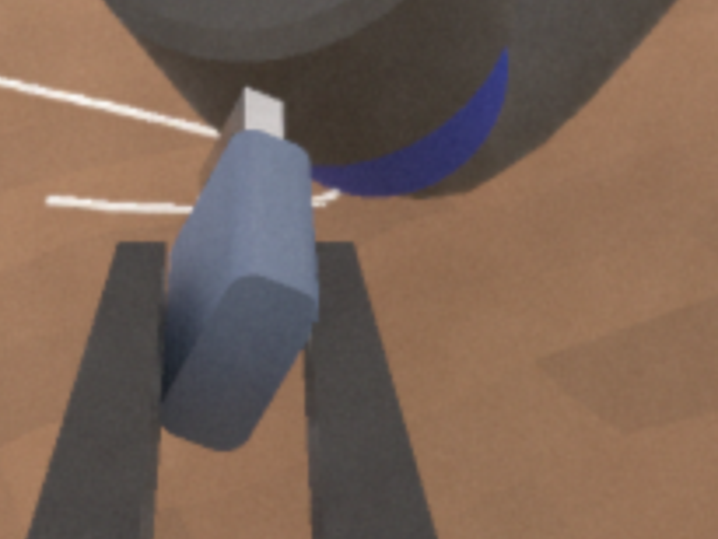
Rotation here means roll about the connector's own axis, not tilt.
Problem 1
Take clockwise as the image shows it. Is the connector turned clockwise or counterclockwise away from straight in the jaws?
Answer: clockwise

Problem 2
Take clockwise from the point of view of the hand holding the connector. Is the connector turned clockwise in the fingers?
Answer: yes

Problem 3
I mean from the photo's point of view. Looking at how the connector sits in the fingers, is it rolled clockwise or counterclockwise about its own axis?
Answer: clockwise
